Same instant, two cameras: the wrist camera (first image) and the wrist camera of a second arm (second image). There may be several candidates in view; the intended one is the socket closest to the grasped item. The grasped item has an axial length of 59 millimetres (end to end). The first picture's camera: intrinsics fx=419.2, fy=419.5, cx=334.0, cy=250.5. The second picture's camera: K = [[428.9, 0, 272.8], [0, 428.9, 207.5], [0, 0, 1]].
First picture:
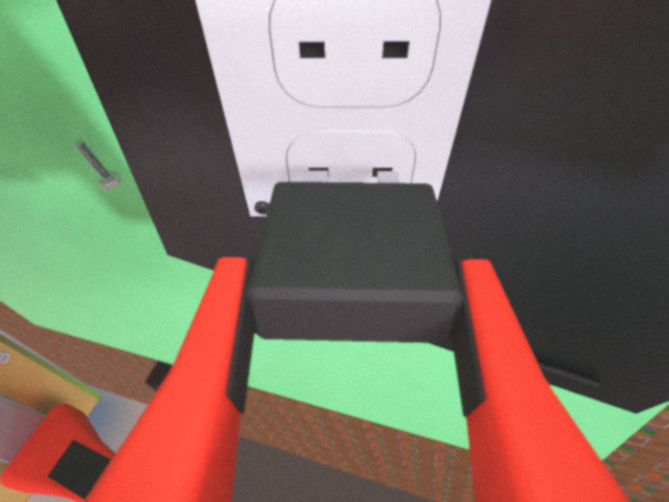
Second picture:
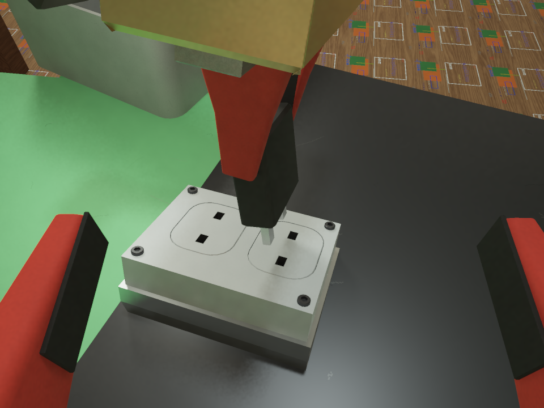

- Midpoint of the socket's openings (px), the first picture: (350, 172)
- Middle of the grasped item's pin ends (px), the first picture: (352, 175)
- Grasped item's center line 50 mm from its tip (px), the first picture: (352, 291)
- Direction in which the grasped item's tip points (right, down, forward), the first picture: [0.03, -0.66, 0.75]
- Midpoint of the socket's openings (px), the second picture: (287, 247)
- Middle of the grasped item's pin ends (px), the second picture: (275, 228)
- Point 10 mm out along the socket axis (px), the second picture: (289, 232)
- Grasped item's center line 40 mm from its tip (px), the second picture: (266, 158)
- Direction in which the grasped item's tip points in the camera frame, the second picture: [0.11, 0.84, 0.54]
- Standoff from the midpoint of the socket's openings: 10 mm
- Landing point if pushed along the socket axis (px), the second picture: (273, 243)
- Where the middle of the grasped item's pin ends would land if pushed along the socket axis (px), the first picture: (352, 155)

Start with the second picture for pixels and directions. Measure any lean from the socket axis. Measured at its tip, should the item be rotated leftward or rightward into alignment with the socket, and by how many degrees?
Leftward, 12°

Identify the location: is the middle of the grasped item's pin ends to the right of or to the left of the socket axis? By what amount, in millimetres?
Left, 7 mm

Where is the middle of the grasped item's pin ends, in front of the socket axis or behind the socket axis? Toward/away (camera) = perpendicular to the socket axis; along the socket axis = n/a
Behind

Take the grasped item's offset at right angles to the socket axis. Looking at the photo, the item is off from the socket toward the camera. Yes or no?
No

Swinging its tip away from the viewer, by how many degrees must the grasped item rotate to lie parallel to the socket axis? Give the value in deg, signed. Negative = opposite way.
1

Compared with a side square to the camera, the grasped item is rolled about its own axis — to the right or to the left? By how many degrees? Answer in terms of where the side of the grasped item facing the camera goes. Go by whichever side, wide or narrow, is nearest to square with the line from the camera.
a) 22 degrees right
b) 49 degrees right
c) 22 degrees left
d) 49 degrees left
c

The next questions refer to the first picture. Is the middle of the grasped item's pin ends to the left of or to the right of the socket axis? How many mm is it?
Right, 1 mm

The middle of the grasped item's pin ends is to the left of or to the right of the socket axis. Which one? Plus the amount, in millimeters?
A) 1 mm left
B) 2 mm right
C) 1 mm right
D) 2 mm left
C

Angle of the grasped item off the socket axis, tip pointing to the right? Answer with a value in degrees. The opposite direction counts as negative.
1
